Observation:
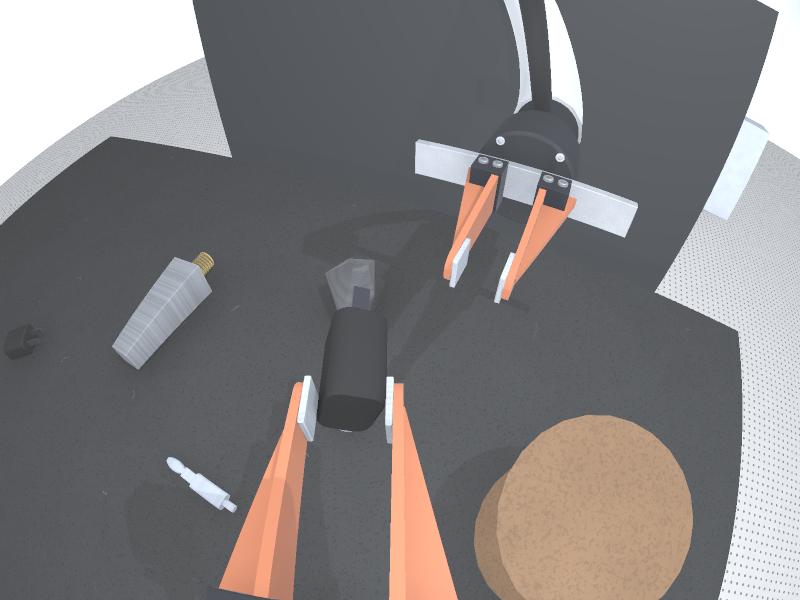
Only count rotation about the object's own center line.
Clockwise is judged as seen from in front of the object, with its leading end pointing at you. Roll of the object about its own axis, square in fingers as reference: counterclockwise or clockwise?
Counterclockwise
